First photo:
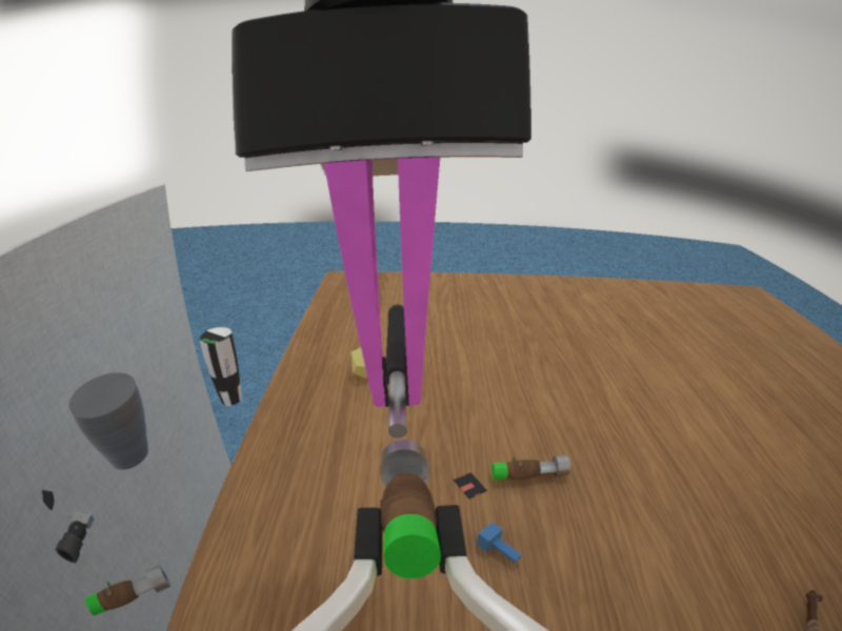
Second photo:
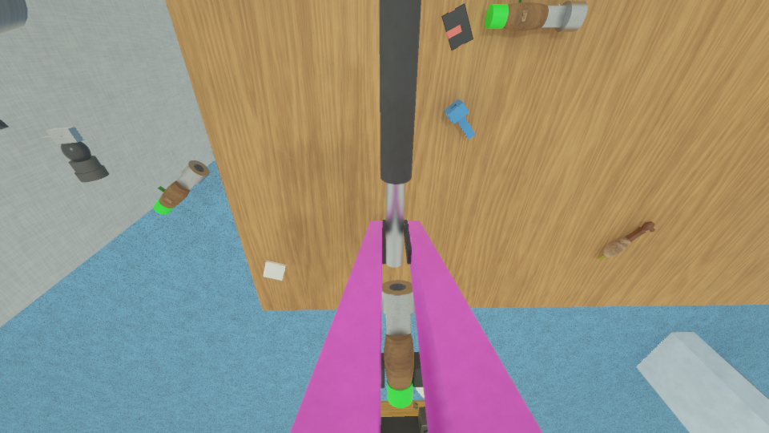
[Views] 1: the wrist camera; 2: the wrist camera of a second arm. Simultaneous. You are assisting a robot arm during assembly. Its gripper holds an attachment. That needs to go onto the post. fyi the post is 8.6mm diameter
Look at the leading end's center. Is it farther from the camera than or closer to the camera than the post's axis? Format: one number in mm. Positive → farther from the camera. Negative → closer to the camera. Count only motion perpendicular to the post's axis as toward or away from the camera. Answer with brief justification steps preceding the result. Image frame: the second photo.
The second photo: leading end at (397, 287), post at (393, 261)
The first photo: leading end at (403, 460), post at (397, 431)
Let g be the gap along the axis, d the offset away from the second photo's camera, and s the offset to the right in the second photo
s ≈ 2.3 mm
In the second photo it looks 13.5 mm out along the axis: 0.77 g - 0.64 d + 0.01 s = 13.5
In the first photo it looks 12.5 mm out along the axis: 0.63 g + 0.77 d - 0.09 s = 12.5
Solving: g = 18.6 mm, d = 1.3 mm
Answer: 1.3
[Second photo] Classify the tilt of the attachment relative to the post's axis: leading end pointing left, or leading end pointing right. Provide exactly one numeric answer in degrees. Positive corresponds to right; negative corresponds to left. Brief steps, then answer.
Leading end at (397, 287)
50 mm back along its center line: (399, 367)
If it were straight, that would be at (395, 343)
The difference has a component of 4.2 px right
At about 1.63 px/mm, that's 4.2 / 1.63 = 2.6 mm
Its tail end leans asin(2.6 / 50) = 3° that way, so its leading end points left
Answer: -3
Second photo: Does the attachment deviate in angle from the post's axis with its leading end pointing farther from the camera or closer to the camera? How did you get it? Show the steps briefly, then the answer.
Leading end at (397, 287)
50 mm back along its center line: (399, 367)
If it were straight, that would be at (395, 343)
The difference has a component of 26.4 px closer to the camera
At about 1.54 px/mm, that's 26.4 / 1.54 = 17.1 mm
Its tail end leans asin(17.1 / 50) = 20° that way, so its leading end points farther from the camera
Answer: Farther
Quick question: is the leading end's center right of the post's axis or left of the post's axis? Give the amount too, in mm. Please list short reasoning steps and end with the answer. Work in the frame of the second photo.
Leading end at (397, 287), post at (393, 261)
Gap along the axis ≈ 18.7 mm
Pushed straight on, it lands at (398, 260)
Its miss has a component of 4.5 px right
Scale that way ≈ 1.95 px/mm
Offset = 4.5 / 1.95 = 2.3 mm
Answer: Right, 2.3 mm
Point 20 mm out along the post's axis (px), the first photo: (397, 461)
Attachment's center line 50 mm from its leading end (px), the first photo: (408, 521)
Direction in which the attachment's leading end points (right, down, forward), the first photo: [-0.08, -0.06, 0.99]
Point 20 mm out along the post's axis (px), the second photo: (393, 290)
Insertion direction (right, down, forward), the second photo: [0.00, -0.86, -0.51]
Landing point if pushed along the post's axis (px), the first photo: (403, 432)
